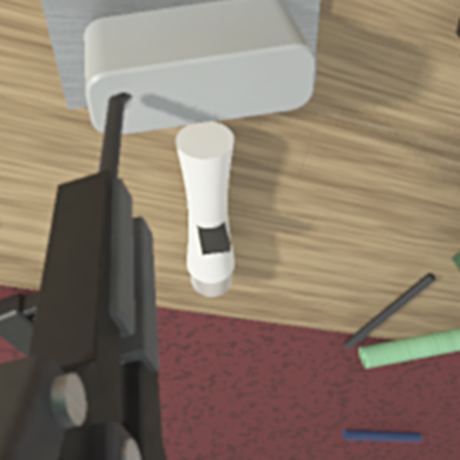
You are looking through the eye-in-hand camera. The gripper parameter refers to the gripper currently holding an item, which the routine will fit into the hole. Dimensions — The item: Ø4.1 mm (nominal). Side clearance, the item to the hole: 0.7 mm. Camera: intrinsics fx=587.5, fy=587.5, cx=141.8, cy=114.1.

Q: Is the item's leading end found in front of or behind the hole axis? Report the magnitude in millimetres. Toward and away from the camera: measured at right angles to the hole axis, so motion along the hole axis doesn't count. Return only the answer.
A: in front, 4.0 mm
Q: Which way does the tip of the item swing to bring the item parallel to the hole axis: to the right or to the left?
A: left
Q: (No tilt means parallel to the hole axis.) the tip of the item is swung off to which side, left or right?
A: right
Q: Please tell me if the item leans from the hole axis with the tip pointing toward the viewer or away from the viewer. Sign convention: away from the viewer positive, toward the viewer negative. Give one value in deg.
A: 1.2
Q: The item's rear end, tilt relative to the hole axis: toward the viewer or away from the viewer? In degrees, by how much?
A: toward, 1.2°
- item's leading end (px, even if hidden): [116, 100]
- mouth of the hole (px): [123, 101]
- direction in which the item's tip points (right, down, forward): [0.04, -0.61, 0.79]
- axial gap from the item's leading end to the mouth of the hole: 4.8 mm
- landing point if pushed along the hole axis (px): [115, 88]
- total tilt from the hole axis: 7.2°
